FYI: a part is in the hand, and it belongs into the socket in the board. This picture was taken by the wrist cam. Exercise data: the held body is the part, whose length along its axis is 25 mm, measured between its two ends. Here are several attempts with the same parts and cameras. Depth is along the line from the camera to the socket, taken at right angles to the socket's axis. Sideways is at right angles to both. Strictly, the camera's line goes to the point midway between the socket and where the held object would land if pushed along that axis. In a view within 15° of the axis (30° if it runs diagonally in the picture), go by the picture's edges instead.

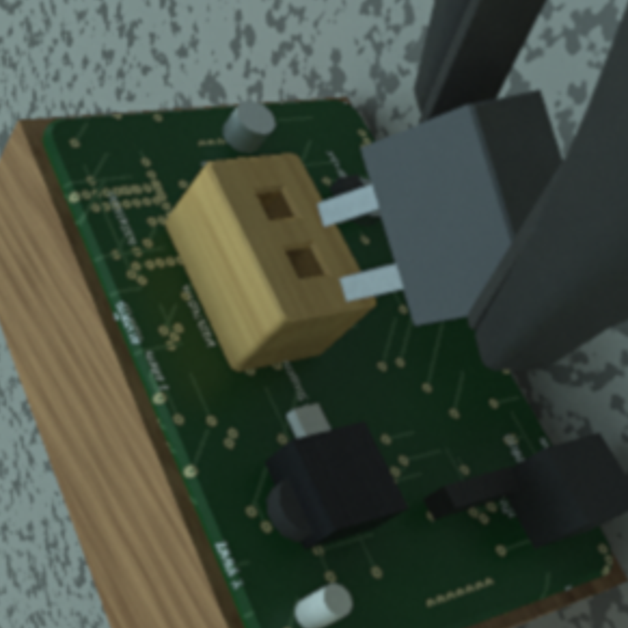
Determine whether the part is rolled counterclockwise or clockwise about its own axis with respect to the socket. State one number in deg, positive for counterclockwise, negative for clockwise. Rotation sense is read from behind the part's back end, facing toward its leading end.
6

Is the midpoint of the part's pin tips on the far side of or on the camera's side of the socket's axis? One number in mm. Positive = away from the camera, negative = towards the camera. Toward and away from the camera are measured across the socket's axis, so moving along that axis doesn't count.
-8

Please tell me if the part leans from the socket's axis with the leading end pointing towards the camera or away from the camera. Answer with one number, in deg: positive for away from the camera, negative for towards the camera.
11

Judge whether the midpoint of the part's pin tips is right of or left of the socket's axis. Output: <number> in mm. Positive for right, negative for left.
5

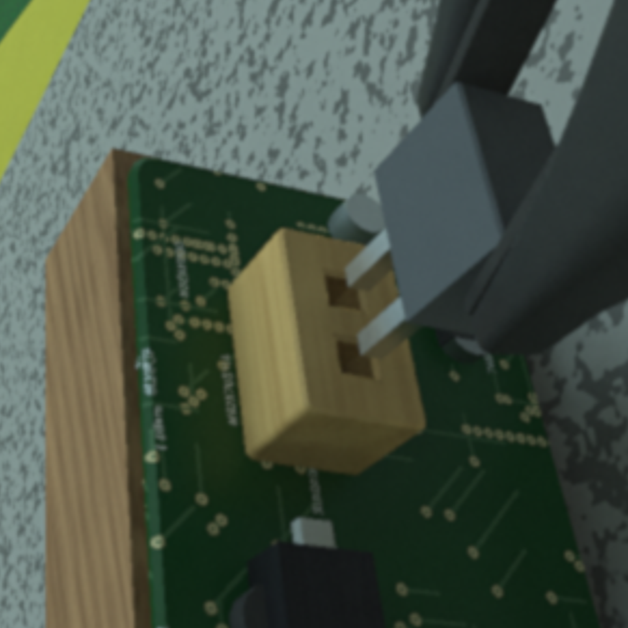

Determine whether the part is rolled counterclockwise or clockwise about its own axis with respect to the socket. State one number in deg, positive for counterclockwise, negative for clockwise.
0

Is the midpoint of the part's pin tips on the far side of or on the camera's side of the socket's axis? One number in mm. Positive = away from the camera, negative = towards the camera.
0

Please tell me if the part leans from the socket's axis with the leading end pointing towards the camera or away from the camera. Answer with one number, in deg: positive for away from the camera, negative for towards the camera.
0

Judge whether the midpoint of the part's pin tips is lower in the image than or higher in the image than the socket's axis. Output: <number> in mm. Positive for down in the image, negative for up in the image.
0

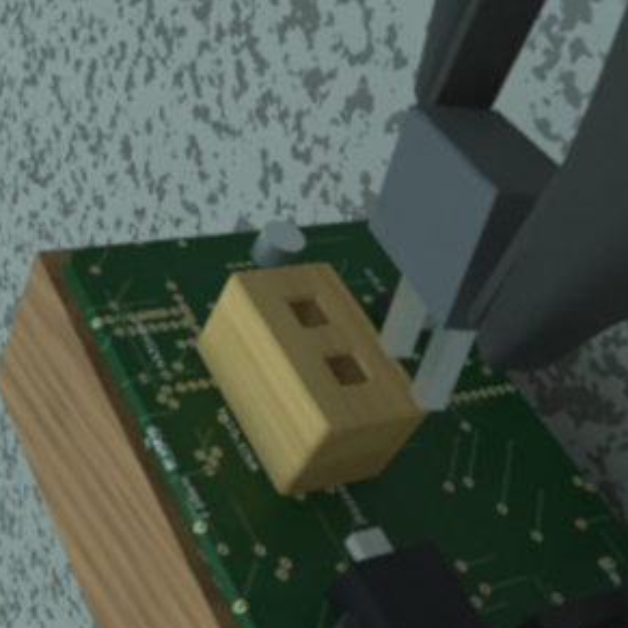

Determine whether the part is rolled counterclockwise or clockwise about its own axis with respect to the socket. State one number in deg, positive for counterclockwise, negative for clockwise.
-16

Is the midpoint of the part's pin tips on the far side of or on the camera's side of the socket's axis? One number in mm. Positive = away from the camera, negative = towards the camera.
-6

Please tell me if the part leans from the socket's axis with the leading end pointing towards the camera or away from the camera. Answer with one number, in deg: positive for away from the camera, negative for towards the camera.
-7

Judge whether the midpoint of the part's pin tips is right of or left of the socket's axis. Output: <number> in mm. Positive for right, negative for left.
9

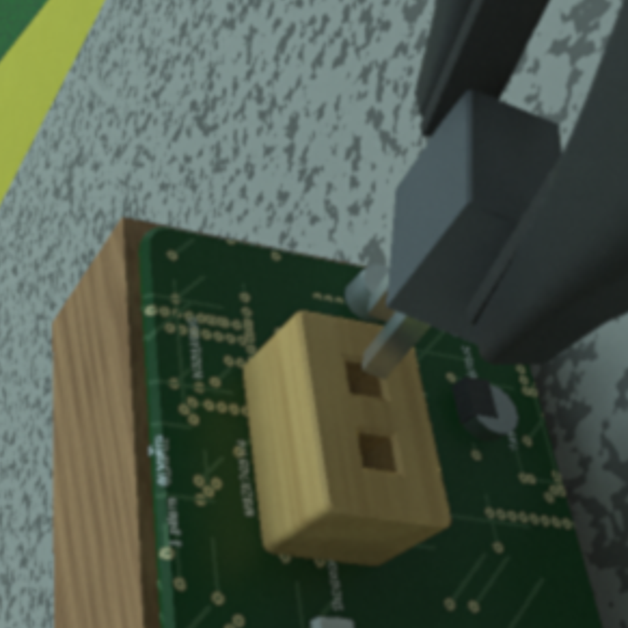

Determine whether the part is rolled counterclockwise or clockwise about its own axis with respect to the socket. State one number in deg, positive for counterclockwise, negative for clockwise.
-19

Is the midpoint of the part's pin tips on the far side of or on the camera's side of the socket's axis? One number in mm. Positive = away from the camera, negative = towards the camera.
4

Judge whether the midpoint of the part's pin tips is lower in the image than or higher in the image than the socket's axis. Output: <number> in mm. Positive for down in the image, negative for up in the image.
-5

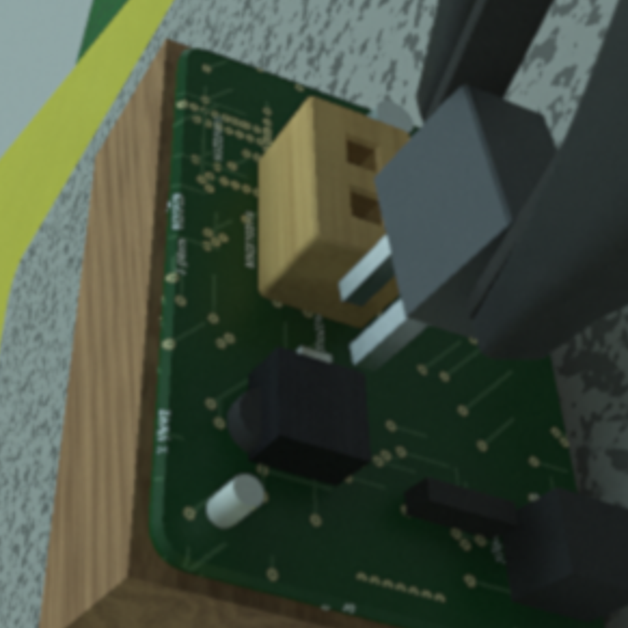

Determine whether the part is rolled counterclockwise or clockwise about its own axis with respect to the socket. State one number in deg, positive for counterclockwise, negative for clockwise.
3

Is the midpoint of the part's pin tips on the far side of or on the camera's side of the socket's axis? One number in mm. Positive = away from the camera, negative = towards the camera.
-19

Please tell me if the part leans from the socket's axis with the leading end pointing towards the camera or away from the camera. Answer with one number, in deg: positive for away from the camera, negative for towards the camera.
-5

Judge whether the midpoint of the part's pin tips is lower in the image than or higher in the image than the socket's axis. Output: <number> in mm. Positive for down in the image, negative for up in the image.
10

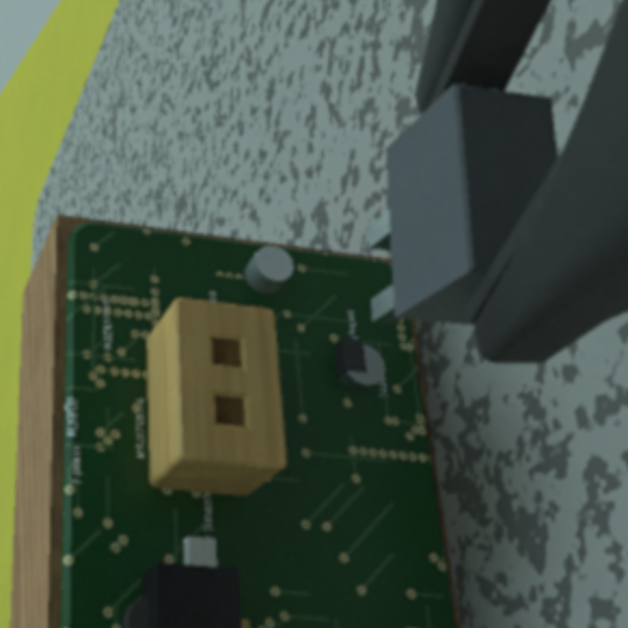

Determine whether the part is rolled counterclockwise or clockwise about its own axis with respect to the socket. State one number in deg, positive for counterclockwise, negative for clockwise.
0

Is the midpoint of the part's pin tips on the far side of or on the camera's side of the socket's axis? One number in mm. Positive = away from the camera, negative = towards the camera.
4

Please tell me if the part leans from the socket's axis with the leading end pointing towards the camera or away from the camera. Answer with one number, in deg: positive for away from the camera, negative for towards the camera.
8

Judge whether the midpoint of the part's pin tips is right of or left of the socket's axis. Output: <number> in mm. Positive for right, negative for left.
4

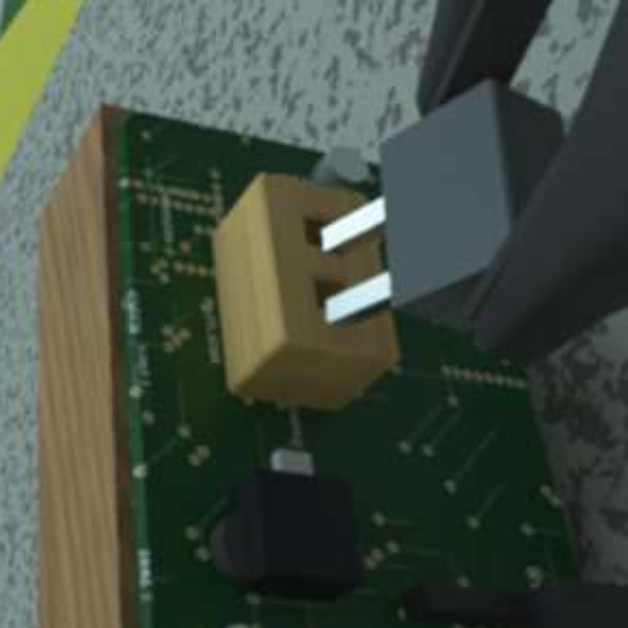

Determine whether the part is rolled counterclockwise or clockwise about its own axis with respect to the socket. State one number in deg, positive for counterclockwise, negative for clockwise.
0

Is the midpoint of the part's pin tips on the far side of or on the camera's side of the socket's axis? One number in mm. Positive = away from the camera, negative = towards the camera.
-4

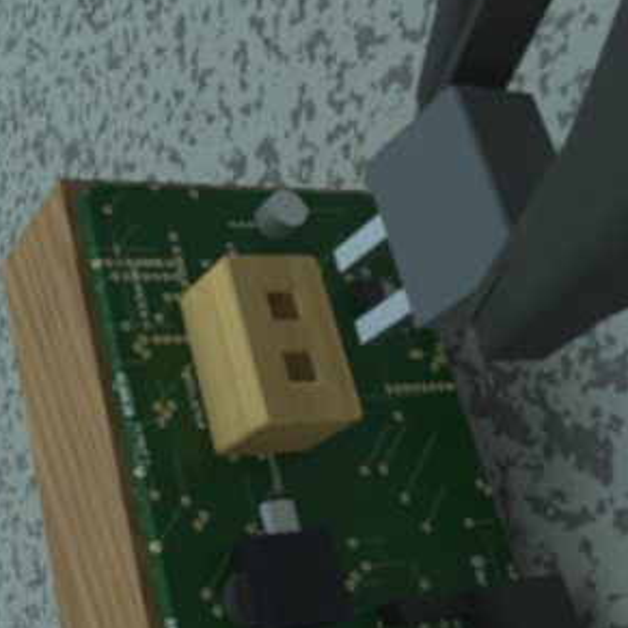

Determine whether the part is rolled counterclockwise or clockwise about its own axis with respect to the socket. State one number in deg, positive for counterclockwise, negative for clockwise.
0

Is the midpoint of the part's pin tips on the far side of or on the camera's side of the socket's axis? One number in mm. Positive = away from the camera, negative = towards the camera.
-7

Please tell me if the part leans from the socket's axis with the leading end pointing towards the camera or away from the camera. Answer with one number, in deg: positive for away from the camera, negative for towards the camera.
0

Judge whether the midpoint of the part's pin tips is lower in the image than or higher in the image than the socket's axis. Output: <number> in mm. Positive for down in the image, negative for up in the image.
1
